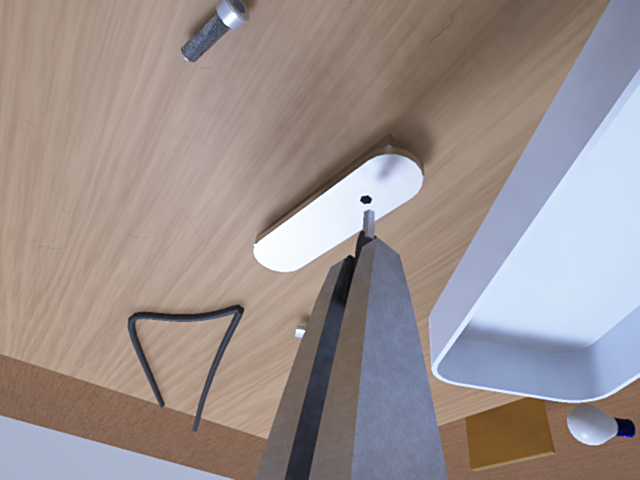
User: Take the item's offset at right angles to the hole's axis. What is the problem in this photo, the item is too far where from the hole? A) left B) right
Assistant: B

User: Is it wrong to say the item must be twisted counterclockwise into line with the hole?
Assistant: Yes

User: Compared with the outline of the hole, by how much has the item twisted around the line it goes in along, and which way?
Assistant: Anticlockwise, 19°.

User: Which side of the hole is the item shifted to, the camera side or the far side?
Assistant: The camera side, 4.5 mm.

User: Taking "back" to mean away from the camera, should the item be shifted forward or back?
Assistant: back
